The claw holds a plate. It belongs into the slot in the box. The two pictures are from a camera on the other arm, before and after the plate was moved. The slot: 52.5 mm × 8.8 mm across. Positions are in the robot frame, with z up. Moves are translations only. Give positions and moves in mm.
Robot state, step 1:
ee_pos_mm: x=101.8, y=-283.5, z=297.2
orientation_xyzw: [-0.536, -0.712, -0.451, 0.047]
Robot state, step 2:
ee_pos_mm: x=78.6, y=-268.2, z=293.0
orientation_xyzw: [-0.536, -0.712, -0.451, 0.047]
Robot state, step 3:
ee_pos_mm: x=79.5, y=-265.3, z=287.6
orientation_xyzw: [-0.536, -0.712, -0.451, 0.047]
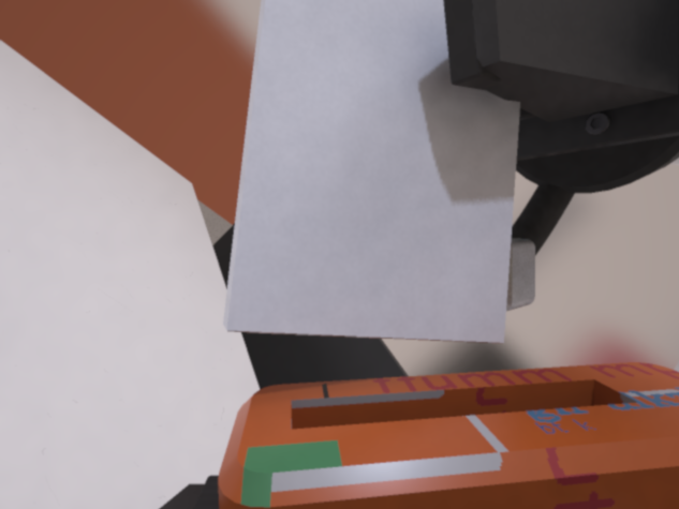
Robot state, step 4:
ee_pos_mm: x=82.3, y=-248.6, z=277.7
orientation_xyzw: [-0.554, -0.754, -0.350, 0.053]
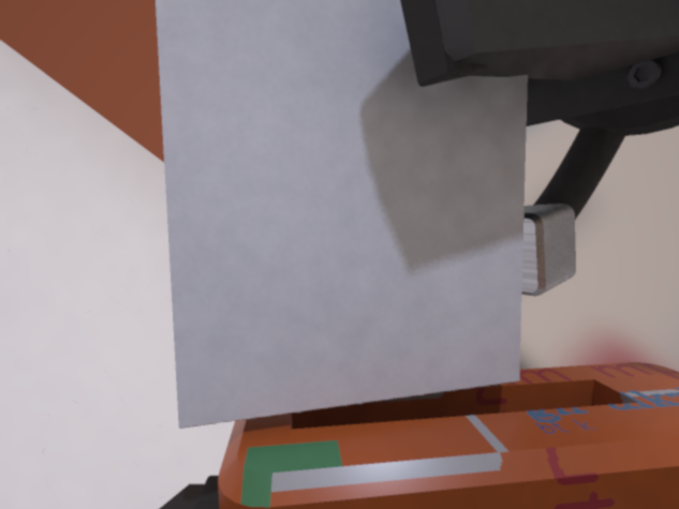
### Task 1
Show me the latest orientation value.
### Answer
[-0.554, -0.754, -0.350, 0.053]
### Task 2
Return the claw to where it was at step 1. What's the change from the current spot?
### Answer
x=19.5, y=-34.9, z=19.5
